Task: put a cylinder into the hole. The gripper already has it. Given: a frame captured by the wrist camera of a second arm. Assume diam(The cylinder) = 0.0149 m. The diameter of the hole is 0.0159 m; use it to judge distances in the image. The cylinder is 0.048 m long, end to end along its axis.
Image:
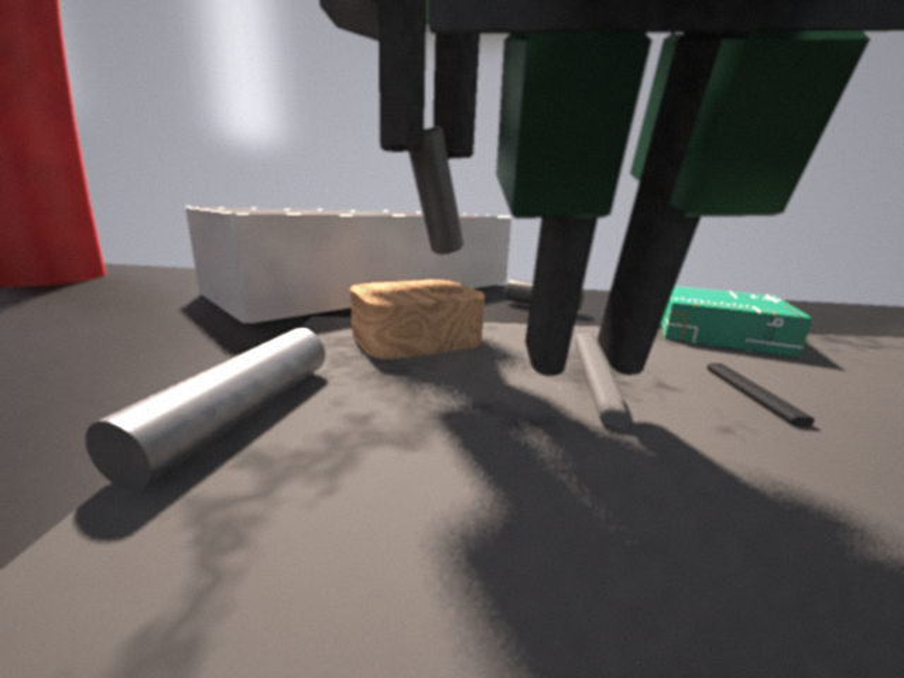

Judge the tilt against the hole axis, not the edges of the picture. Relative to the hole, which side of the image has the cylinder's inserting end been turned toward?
Right

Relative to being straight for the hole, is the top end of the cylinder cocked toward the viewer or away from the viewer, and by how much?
Toward the viewer, 11°

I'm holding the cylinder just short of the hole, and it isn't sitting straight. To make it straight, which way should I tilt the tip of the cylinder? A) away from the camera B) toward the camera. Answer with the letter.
B
